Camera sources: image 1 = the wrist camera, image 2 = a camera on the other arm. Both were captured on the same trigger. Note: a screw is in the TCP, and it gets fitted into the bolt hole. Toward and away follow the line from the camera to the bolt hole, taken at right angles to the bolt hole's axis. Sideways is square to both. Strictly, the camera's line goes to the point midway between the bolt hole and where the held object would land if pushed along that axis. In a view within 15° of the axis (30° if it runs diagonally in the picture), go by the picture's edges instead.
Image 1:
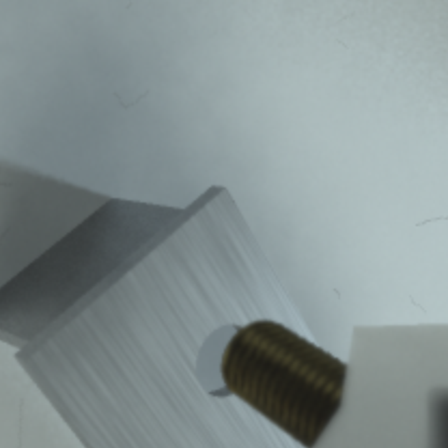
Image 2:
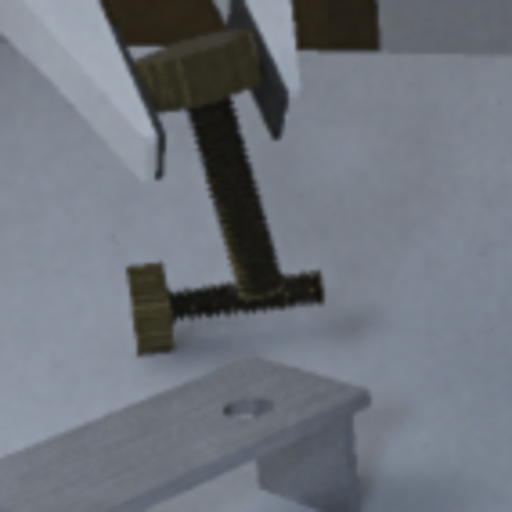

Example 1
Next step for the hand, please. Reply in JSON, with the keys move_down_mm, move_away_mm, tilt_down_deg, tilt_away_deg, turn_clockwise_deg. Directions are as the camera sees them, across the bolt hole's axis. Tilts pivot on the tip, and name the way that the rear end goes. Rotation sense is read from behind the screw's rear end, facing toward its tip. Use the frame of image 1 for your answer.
{"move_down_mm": 1.6, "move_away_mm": 11.7, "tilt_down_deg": -10, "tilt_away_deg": 0, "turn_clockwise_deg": 0}
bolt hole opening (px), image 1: [227, 360]
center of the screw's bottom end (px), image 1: [255, 356]
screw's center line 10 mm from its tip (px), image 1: [302, 388]
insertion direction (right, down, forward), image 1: [-0.70, -0.07, 0.71]
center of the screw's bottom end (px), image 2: [262, 291]
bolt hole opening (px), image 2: [248, 407]
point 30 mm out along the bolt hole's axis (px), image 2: [233, 264]
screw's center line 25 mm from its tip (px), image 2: [228, 173]
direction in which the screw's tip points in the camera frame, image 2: [0.26, 0.92, 0.29]
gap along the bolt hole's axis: 20.3 mm
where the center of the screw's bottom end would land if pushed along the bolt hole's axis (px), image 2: [271, 385]
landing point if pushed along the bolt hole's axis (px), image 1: [164, 328]

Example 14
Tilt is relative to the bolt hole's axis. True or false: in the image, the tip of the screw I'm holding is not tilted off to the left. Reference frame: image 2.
True

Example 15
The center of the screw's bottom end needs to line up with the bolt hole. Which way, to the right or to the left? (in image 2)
left

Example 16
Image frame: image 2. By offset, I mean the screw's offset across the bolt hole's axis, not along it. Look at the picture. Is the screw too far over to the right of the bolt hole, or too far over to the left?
right
